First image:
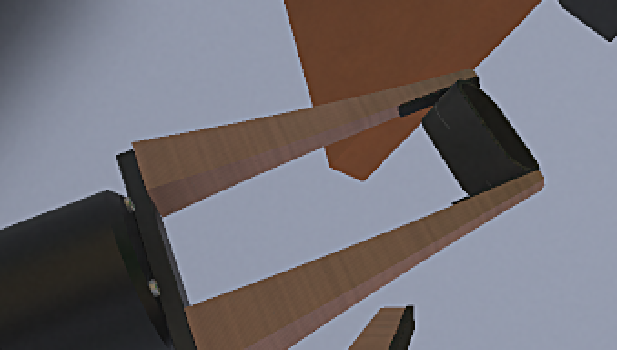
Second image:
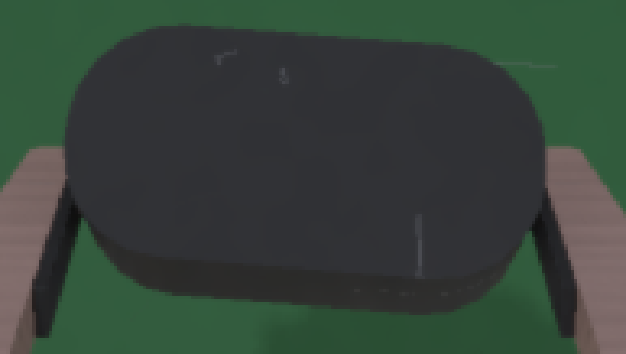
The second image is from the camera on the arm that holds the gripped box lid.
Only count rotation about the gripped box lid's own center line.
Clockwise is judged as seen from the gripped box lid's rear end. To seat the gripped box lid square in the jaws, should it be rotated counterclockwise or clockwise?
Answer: Counterclockwise

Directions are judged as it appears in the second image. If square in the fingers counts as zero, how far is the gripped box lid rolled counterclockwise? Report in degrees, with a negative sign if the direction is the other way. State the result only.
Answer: -5

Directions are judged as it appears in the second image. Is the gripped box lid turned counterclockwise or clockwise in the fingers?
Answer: Clockwise

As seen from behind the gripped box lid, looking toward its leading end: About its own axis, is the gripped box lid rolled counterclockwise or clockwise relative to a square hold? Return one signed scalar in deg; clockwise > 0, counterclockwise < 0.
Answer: +5
